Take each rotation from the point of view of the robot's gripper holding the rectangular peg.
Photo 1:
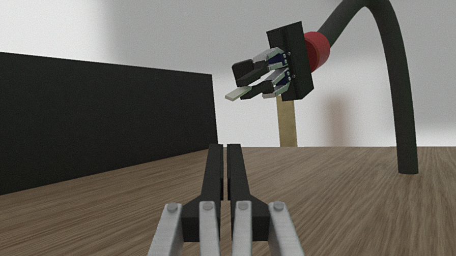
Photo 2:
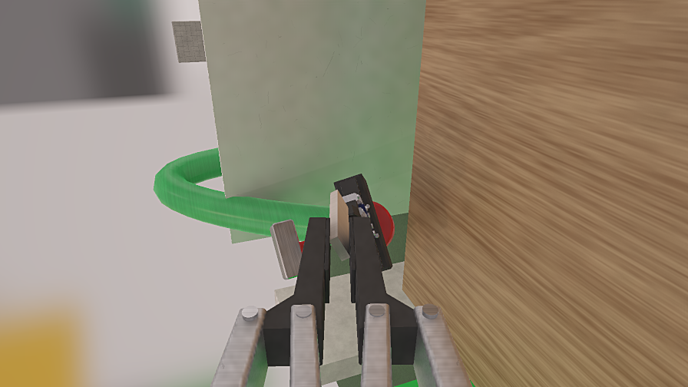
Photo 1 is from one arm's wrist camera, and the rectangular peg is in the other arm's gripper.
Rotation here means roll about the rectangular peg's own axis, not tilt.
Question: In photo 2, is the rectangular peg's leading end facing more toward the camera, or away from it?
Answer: away

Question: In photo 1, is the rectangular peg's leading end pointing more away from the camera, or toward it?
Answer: toward

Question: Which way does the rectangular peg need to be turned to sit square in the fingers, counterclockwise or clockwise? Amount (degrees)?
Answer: clockwise, 28.1°

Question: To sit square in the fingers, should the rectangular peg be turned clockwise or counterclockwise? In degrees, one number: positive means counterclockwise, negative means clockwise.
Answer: -28.1
